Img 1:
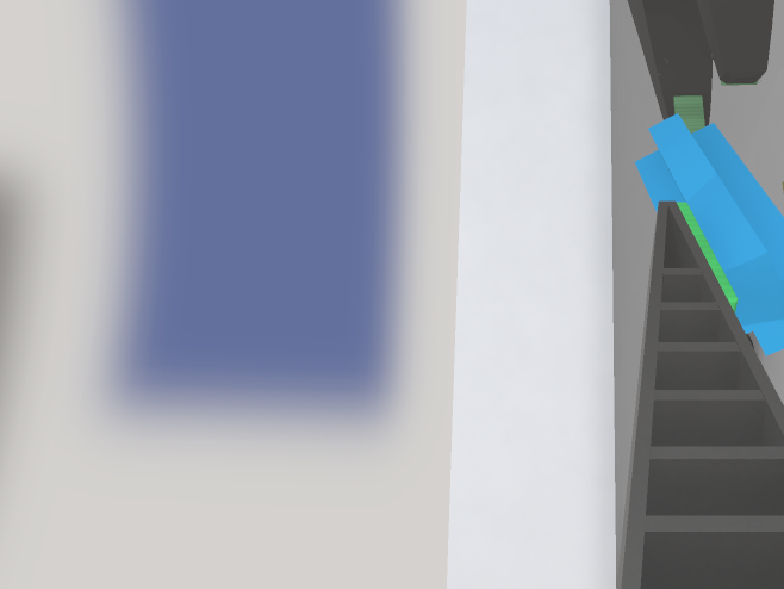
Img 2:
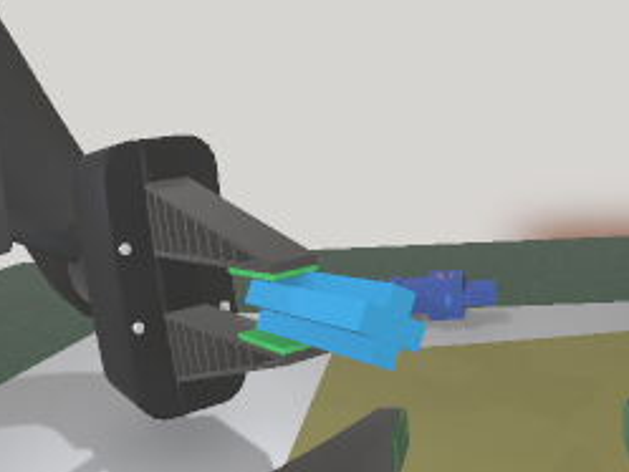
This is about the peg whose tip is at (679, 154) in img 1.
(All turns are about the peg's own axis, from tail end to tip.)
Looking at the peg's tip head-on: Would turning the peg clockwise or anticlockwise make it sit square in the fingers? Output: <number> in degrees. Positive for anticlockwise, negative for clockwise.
+30
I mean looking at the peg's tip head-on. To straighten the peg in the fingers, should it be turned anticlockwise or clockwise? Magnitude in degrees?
anticlockwise, 30 degrees
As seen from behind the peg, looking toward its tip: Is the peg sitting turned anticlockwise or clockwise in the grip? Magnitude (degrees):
anticlockwise, 30 degrees
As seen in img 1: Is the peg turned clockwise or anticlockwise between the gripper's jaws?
anticlockwise
